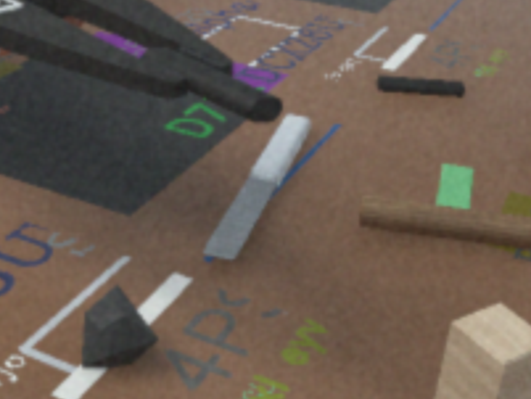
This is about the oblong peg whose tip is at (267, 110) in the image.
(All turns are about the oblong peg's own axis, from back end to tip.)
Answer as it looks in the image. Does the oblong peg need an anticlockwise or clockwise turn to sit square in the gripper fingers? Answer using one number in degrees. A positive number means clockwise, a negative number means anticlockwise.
-14.1
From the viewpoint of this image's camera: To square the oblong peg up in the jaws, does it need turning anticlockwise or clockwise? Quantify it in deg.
14.1° anticlockwise
